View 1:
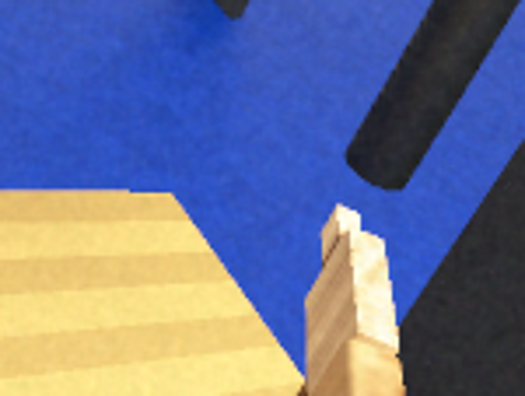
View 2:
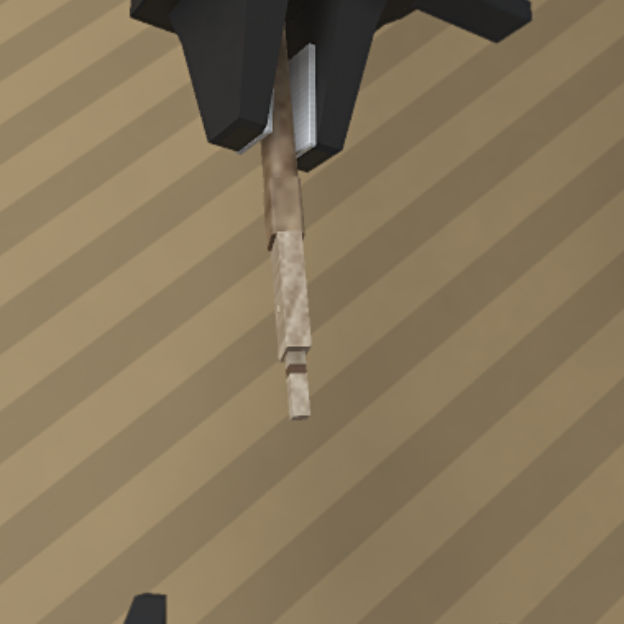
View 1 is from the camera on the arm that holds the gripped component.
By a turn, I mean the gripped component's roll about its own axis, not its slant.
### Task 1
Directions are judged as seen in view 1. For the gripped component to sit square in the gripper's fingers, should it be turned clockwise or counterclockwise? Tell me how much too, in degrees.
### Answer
28 degrees counterclockwise

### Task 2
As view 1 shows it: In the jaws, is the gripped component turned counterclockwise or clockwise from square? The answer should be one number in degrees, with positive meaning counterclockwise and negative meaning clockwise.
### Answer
-28

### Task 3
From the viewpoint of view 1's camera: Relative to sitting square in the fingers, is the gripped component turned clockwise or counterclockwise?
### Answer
Clockwise
